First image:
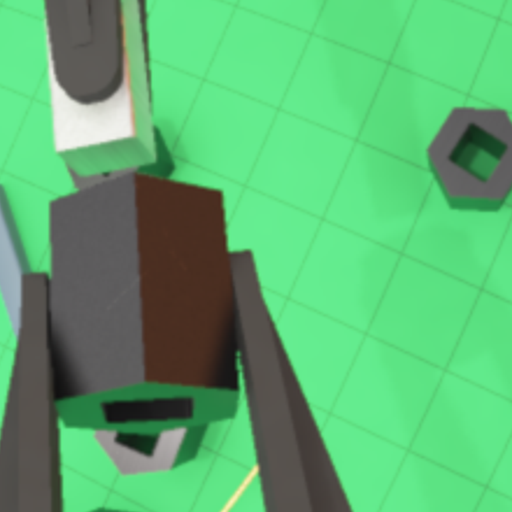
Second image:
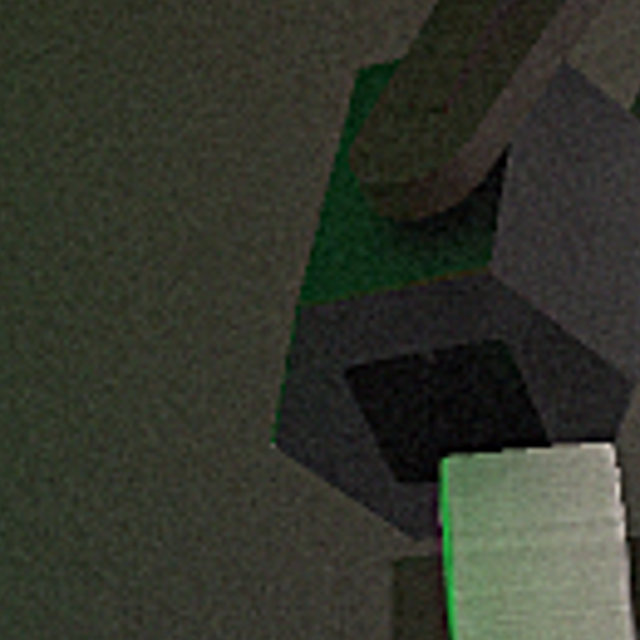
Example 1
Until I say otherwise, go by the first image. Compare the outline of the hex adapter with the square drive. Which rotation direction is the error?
Clockwise

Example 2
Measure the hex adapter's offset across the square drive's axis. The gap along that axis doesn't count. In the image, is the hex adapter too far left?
No

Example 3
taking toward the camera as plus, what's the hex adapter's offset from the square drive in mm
-4.7 mm

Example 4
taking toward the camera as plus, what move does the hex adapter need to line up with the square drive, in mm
+4.7 mm

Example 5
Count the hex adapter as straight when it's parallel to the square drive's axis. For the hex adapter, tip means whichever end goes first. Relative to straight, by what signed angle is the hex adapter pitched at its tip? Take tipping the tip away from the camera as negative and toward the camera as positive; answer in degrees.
-8.3°

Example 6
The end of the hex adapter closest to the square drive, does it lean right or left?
It leans right.
